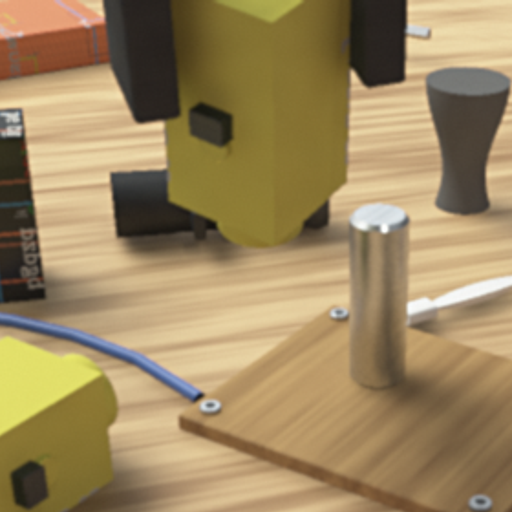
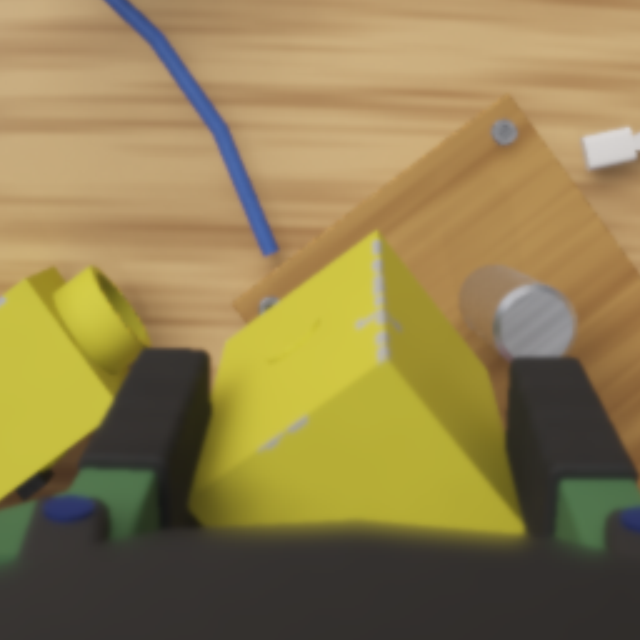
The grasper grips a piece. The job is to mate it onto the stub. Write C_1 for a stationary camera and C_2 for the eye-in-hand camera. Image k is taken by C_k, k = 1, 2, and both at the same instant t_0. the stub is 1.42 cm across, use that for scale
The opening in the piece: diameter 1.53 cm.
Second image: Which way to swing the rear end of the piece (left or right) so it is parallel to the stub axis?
right
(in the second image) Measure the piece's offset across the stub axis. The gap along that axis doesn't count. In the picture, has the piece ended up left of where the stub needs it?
Yes
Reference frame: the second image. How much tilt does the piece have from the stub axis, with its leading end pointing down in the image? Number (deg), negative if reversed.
-12
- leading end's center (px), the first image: (260, 223)
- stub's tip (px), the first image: (380, 214)
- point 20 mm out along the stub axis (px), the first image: (381, 132)
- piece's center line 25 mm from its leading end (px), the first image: (258, 127)
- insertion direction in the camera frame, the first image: [-0.03, 0.84, 0.55]
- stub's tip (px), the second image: (537, 328)
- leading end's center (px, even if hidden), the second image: (357, 336)
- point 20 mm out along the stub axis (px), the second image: (563, 345)
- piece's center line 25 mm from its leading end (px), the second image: (357, 398)
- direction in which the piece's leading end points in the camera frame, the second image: [-0.09, -0.33, 0.94]
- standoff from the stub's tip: 2.3 mm
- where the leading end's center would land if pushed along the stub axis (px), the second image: (356, 334)
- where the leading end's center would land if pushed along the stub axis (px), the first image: (260, 232)
